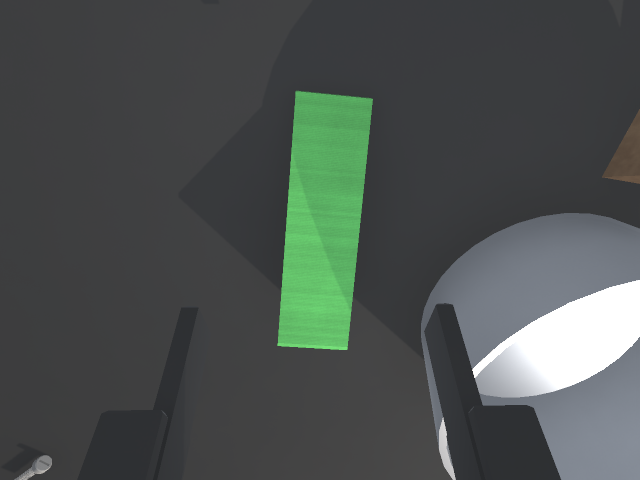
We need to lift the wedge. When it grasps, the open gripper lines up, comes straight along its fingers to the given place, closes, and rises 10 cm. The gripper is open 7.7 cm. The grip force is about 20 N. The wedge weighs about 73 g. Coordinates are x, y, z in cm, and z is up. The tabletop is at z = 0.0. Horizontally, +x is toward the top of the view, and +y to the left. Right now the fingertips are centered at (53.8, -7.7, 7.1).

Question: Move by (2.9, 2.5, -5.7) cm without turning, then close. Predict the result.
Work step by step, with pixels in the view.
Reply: Open fingertips: (173, 181) and (346, 180)
Their height above the table: 1.4 cm
Way in: a finger hits the wedge at (349, 202).
Answer: A finger hits the wedge on the way in.

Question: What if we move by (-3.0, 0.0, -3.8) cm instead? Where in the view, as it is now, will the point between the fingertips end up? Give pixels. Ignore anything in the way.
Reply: (317, 313)

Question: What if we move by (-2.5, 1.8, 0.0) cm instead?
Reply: (270, 367)

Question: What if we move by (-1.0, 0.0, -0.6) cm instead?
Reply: (317, 328)
